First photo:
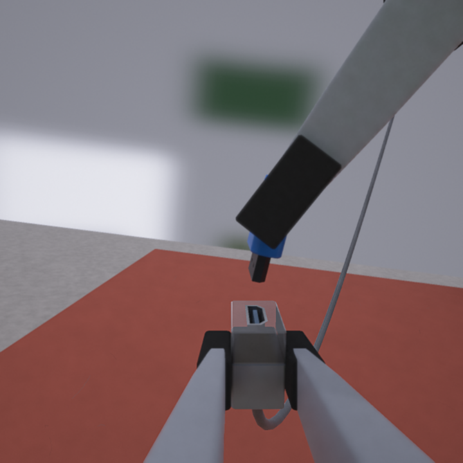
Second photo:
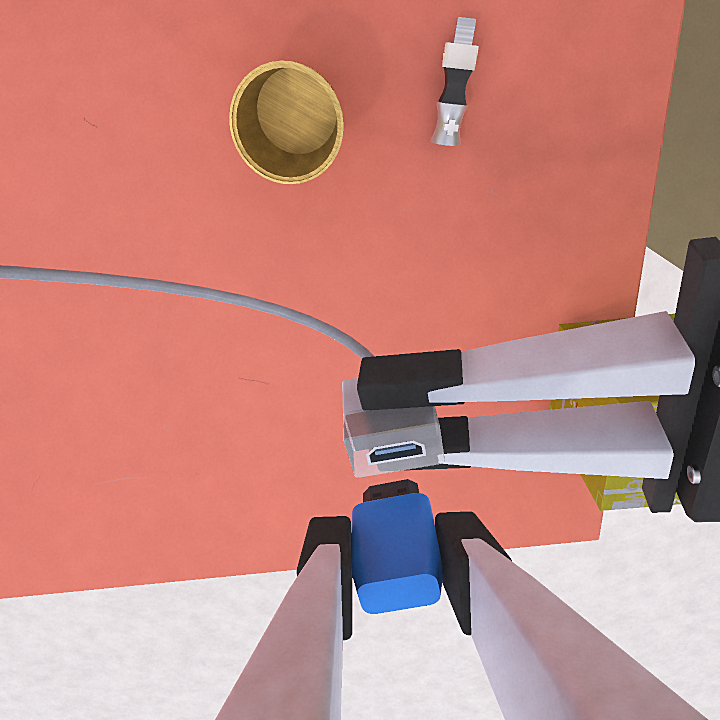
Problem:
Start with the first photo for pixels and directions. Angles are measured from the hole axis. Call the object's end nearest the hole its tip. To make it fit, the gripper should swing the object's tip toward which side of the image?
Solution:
Right

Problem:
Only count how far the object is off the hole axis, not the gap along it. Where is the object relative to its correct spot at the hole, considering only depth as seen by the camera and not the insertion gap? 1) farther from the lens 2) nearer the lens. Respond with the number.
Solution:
1

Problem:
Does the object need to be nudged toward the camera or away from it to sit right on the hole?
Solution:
Toward it
